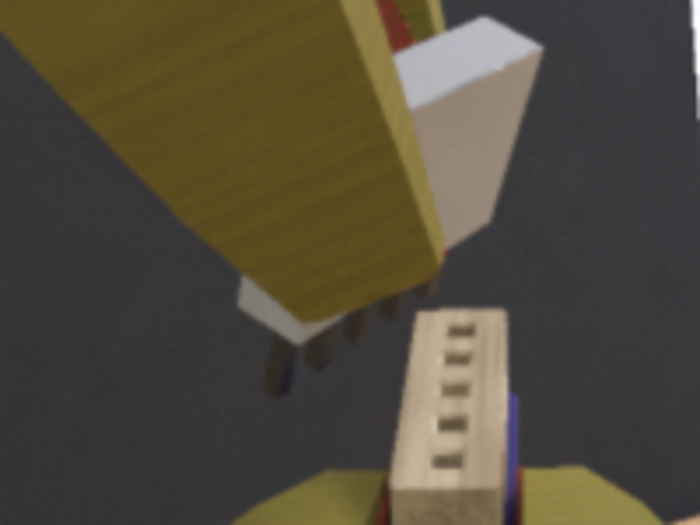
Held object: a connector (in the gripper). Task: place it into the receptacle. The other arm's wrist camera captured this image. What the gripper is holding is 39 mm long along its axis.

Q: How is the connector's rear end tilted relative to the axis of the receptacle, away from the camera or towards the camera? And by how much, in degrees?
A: 12° towards
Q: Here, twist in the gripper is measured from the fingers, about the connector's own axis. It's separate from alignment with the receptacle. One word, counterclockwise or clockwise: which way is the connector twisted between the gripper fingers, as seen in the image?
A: clockwise
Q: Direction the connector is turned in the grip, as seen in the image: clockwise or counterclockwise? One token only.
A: clockwise
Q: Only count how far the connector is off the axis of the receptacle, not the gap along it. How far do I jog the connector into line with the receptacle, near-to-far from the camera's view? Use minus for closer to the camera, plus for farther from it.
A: -12.9 mm
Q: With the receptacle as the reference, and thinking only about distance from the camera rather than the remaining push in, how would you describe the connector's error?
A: Further from the camera than the target
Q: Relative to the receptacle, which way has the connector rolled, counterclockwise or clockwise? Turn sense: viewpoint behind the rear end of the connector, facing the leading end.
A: clockwise
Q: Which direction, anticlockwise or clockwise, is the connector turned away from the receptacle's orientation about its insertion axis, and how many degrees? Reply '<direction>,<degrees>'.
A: clockwise,30
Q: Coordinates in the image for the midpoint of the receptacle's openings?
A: (453, 388)
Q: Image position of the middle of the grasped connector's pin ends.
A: (354, 338)
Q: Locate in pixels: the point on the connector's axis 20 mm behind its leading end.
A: (386, 211)
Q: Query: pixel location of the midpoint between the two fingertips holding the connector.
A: (399, 214)
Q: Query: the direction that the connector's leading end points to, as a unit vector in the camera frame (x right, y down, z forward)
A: [-0.25, 0.74, 0.63]
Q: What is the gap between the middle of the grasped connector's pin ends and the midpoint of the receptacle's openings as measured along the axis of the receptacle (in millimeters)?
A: 1.4
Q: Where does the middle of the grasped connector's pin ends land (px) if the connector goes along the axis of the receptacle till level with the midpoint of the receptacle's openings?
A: (355, 347)
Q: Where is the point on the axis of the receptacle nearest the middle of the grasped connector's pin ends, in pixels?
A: (453, 379)
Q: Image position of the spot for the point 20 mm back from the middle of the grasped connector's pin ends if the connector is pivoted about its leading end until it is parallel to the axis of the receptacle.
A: (341, 193)
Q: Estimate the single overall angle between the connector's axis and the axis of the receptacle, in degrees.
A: 19
